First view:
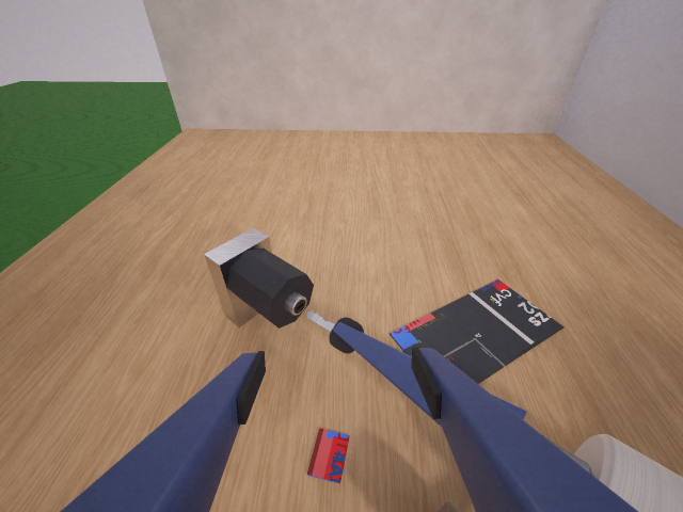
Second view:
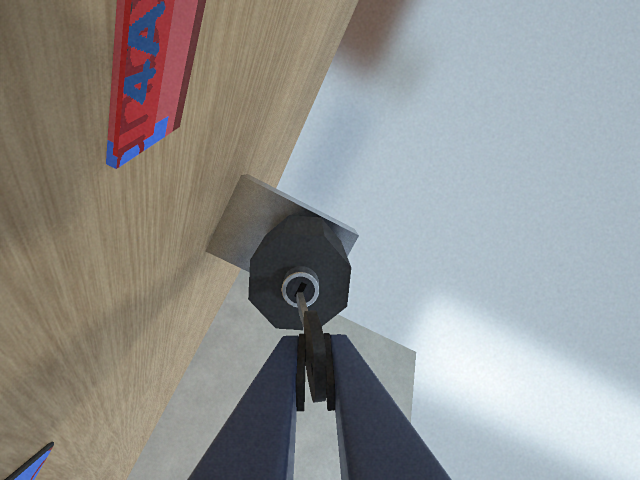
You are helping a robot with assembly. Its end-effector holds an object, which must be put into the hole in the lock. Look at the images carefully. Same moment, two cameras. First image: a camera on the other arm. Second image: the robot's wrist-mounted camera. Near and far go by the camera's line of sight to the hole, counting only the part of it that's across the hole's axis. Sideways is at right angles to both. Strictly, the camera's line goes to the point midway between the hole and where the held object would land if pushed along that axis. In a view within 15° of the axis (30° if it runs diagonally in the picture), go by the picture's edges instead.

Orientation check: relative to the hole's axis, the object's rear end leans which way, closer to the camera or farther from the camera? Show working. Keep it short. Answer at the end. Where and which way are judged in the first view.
Tip at [308, 313]
20 mm back along its center line: [325, 323]
If it were straight, that would be at [326, 325]
The difference has a component of 1.6 px closer to the camera
At about 0.56 px/mm, that's 1.6 / 0.56 = 2.9 mm
Its rear end leans asin(2.9 / 20) = 8° that way, so its tip points farther from the camera
Final answer: Closer

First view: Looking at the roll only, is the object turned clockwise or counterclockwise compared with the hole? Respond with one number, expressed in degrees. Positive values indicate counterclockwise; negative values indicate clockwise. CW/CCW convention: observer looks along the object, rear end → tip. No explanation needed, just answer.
28

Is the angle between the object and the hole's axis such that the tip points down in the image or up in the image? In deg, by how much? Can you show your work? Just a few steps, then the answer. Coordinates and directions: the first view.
Tip at [308, 313]
20 mm back along its center line: [325, 323]
If it were straight, that would be at [326, 325]
The difference has a component of 1.6 px up in the image
At about 1.28 px/mm, that's 1.6 / 1.28 = 1.2 mm
Its rear end leans asin(1.2 / 20) = 3° that way, so its tip points down in the image
Final answer: Down, 3 degrees
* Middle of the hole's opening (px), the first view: [299, 306]
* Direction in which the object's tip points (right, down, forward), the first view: [-0.75, -0.29, 0.60]
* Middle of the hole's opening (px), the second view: [300, 290]
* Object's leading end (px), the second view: [299, 297]
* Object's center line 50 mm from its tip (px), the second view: [318, 369]
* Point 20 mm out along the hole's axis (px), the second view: [299, 308]
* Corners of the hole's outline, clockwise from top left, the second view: [301, 281], [307, 284], [299, 298], [293, 296]
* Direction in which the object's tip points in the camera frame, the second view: [-0.16, -0.25, 0.95]
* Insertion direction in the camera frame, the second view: [-0.02, -0.20, 0.98]
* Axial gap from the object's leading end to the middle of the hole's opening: 10.2 mm
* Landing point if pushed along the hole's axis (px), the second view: [300, 289]
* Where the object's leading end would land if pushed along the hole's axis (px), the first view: [299, 307]

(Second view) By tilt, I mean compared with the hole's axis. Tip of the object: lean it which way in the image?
Right

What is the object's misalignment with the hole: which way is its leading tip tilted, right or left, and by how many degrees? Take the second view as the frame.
Left, 8 degrees
